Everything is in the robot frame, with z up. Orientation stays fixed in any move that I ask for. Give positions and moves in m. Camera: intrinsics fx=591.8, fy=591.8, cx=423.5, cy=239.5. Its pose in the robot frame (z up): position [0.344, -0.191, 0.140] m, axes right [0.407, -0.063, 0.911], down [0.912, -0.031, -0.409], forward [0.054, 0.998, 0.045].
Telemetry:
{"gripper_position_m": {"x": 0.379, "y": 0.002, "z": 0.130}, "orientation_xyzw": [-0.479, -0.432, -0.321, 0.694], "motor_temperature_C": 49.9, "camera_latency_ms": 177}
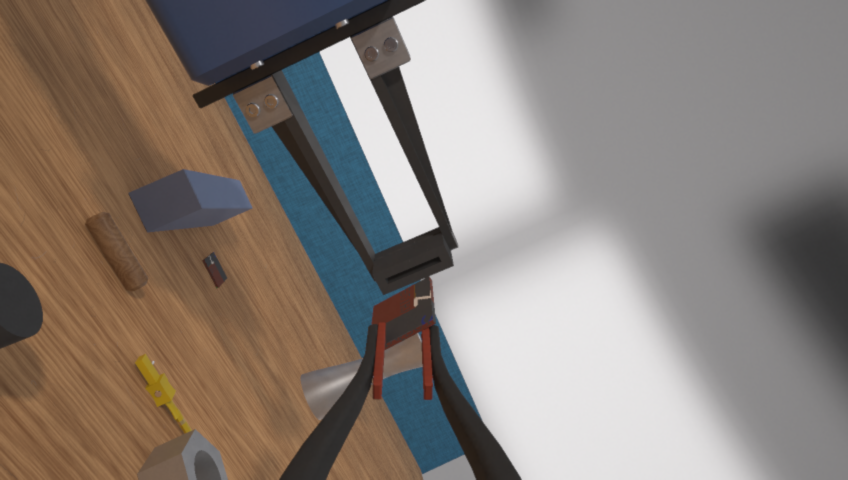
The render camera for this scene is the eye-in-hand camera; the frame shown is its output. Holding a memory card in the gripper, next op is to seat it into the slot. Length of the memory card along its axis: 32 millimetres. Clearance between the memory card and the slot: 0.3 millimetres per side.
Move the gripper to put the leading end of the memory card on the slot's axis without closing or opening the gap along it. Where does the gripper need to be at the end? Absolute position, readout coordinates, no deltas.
{"x": 0.384, "y": 0.003, "z": 0.132}
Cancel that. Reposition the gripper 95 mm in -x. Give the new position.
{"x": 0.284, "y": 0.002, "z": 0.130}
